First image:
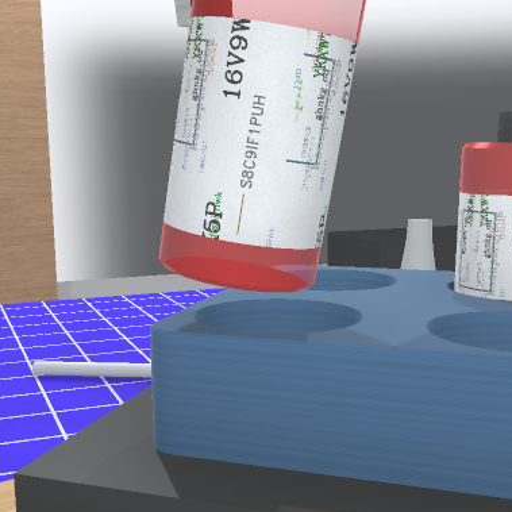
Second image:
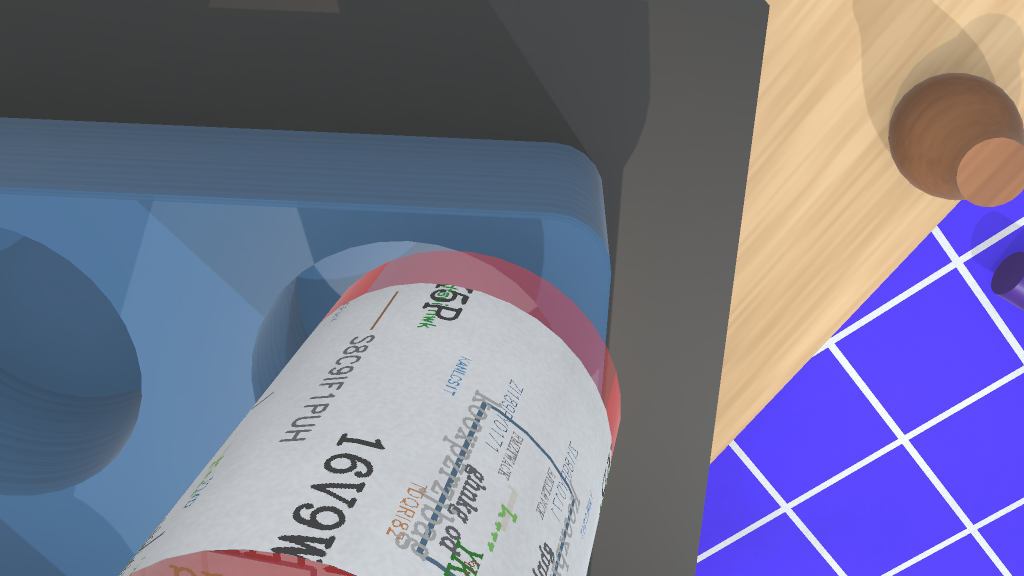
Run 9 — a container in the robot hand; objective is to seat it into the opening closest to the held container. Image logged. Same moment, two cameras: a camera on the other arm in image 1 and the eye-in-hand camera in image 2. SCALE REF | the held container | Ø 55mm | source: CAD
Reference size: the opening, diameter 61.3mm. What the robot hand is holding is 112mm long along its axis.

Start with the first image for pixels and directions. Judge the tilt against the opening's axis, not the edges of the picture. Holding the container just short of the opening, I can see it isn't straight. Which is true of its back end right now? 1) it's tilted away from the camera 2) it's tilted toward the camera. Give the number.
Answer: 2
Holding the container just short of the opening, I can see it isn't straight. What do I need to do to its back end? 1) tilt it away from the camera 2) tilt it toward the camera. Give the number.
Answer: 1
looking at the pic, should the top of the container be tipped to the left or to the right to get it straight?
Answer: left
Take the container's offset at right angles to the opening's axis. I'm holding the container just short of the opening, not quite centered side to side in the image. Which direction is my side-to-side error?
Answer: Leftward.
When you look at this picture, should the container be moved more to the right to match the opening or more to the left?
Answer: right
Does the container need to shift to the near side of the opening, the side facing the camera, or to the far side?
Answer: far
